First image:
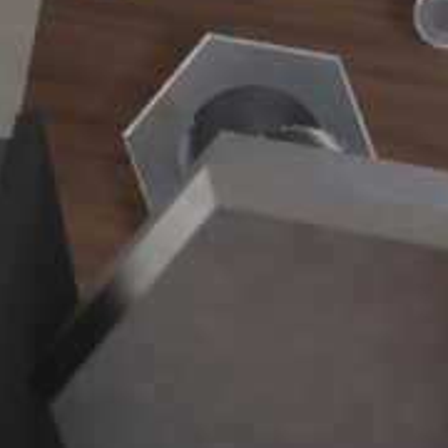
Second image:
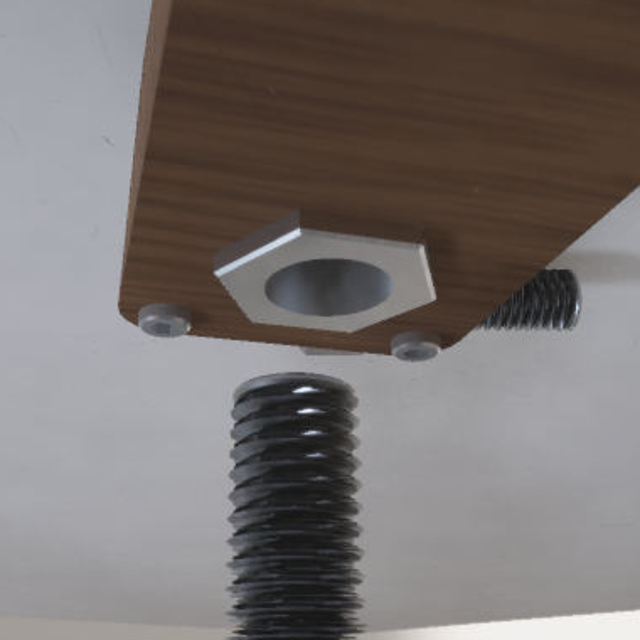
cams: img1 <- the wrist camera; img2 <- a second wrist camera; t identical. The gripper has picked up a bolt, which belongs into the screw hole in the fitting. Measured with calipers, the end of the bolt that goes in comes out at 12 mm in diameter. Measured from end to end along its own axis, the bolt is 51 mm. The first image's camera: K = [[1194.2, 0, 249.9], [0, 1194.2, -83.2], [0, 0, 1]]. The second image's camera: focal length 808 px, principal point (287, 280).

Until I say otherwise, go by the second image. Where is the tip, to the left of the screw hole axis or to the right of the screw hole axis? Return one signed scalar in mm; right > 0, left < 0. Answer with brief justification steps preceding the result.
Tip at (294, 392), screw hole at (328, 289)
Gap along the axis ≈ 11.7 mm
Pushed straight in, it lands at (293, 282)
Its miss has a component of 34.7 px left
Scale that way ≈ 9.9 px/mm
Offset = 34.7 / 9.9 = 3.5 mm
So: -3.5
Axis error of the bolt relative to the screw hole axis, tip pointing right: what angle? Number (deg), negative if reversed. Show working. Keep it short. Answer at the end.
Tip at (294, 392)
20 mm back along its center line: (296, 624)
If it were straight, that would be at (296, 624)
The difference has a component of 0.0 px right
At about 12.15 px/mm, that's 0.0 / 12.15 = 0.0 mm
Its tail end leans asin(0.0 / 20) = 0° that way
So: 0
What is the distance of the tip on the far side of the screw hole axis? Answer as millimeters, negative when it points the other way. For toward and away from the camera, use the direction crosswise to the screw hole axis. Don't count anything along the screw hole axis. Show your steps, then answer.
Tip at (294, 392), screw hole at (328, 289)
Gap along the axis ≈ 11.7 mm
Pushed straight in, it lands at (293, 282)
Its miss has a component of 8.1 px to the near side
Scale that way ≈ 4.46 px/mm
Offset = 8.1 / 4.46 = 1.8 mm
So: -1.8
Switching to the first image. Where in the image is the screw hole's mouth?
(253, 159)
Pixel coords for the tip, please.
(296, 199)
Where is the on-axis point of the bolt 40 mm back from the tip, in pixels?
(301, 360)
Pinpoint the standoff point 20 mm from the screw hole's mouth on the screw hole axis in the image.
(245, 201)
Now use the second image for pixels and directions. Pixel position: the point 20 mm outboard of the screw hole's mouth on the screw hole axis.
(334, 486)
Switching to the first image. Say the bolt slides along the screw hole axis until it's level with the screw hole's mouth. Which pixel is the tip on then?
(295, 175)
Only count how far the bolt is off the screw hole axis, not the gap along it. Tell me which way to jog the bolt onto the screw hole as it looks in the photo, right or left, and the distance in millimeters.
Left, 3.7 millimeters
